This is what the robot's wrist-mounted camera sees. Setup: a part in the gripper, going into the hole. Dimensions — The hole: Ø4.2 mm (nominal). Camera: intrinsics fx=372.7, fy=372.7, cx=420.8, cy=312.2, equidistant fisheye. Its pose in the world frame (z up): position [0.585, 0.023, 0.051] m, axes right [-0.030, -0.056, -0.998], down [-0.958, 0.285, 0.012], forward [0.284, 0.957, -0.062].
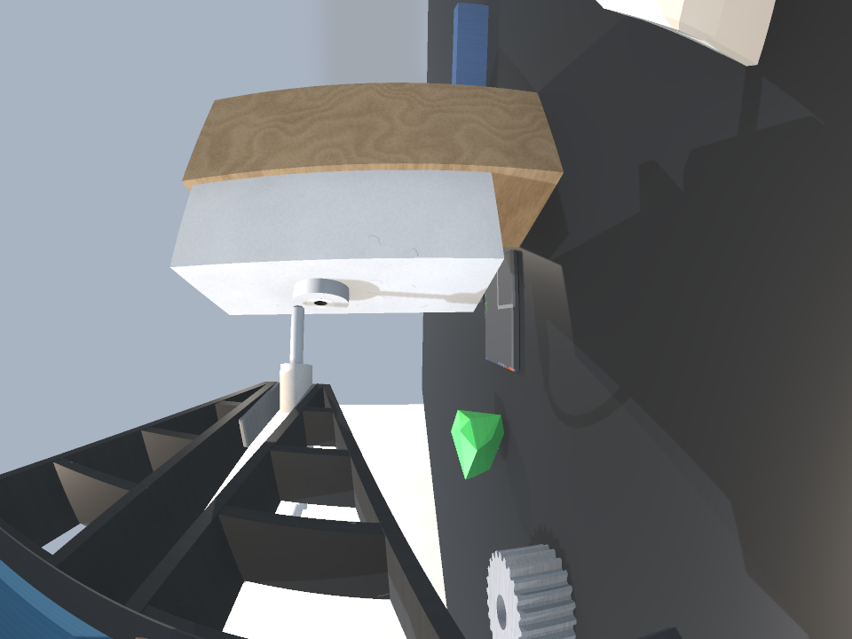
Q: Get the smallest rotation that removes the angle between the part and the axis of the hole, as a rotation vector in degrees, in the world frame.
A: [0, 1, 3]

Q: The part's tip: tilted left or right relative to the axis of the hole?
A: Left

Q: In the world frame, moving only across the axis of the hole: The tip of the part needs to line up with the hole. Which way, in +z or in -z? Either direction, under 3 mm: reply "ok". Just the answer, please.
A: -z
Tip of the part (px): x=298, y=306
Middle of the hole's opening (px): x=320, y=303
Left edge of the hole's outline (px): x=313, y=302
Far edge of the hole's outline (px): x=320, y=305
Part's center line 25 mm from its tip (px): x=296, y=389
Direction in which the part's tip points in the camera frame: [-0.04, -0.96, 0.26]
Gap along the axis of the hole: 1.2 mm
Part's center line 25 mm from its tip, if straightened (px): x=293, y=388
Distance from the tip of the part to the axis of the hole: 7.0 mm
